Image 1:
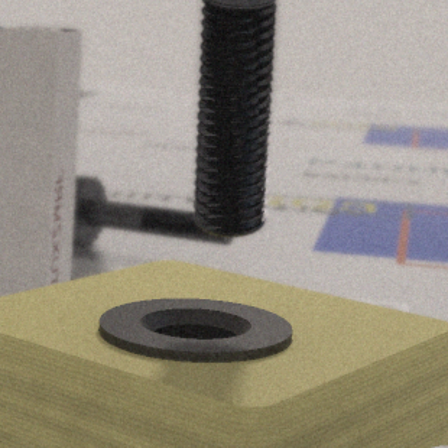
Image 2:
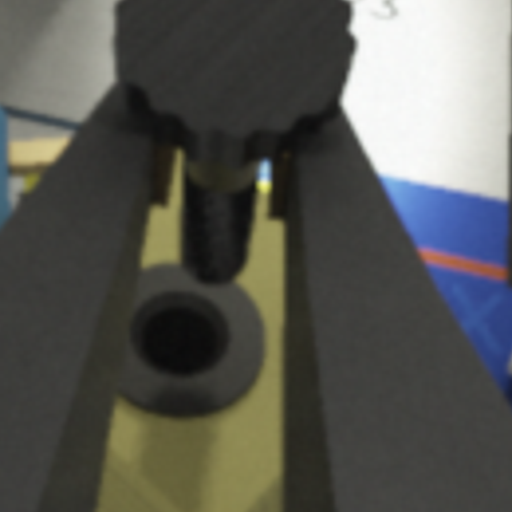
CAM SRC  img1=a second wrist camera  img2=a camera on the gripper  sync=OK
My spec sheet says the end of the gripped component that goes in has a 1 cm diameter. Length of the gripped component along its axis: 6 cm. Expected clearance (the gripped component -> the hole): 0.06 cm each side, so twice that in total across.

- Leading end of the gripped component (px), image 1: (229, 220)
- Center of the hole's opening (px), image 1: (195, 323)
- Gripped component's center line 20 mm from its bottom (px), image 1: (235, 80)
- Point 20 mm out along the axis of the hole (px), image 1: (202, 167)
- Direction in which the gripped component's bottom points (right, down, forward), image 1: [-0.03, 0.96, 0.27]
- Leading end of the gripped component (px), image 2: (213, 252)
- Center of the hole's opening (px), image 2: (179, 332)
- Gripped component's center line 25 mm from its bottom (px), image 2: (220, 177)
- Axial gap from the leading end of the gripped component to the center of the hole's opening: 12.5 mm
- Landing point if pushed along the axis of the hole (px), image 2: (208, 308)
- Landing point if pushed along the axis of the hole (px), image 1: (225, 315)

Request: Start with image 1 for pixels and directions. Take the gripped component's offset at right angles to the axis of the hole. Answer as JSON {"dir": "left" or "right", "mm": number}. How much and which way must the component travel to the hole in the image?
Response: {"dir": "left", "mm": 3.8}

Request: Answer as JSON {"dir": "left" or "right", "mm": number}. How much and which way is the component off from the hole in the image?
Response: {"dir": "right", "mm": 3.8}

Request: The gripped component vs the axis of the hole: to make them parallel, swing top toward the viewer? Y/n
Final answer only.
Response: No

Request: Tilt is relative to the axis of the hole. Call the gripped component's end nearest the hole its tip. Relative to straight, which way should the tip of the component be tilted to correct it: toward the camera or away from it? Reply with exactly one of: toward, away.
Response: toward

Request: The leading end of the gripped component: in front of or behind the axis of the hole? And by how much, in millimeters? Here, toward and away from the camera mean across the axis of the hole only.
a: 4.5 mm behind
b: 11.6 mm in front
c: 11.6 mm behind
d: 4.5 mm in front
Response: a

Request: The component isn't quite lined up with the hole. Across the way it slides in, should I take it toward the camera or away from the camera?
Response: toward

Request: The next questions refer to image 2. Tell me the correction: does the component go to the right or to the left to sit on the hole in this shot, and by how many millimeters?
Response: To the left, 3.9 millimeters

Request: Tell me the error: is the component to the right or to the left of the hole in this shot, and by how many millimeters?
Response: To the right, 3.9 millimeters
